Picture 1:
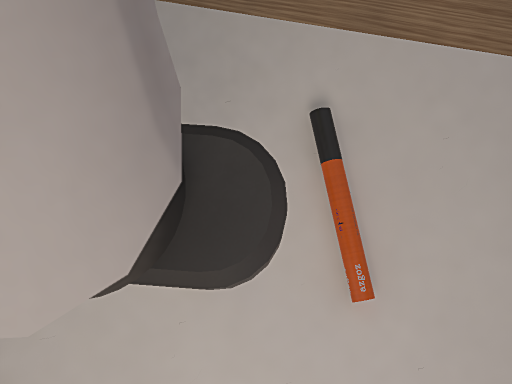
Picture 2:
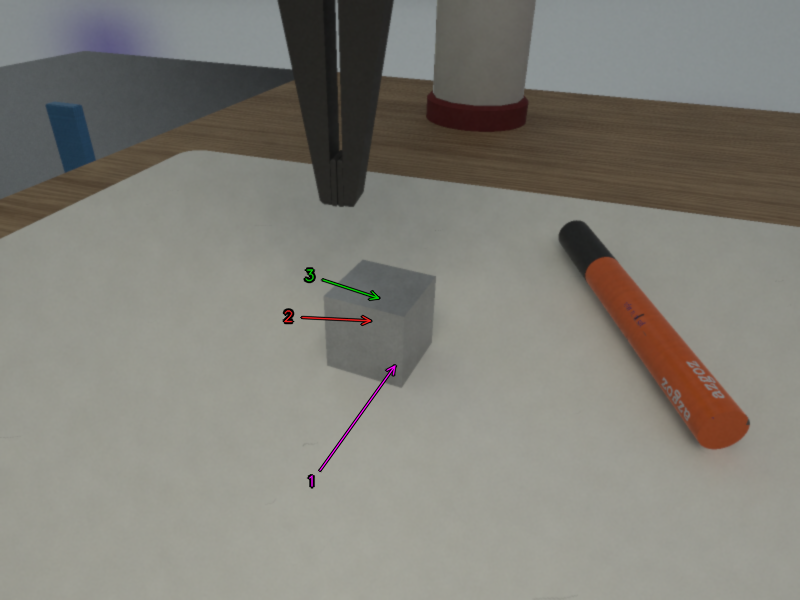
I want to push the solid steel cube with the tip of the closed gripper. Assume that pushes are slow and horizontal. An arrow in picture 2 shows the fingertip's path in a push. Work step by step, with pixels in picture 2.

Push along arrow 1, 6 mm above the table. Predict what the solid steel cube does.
Center of mass: (381, 321)
Path: (319, 470) to (394, 366)
Looking along the push, its line passes 11 mm right of the center of mass.
Pushing on the right turns it counterclockwise.
Answer: It slides, and turns counterclockwise by about 15° (seen from above).
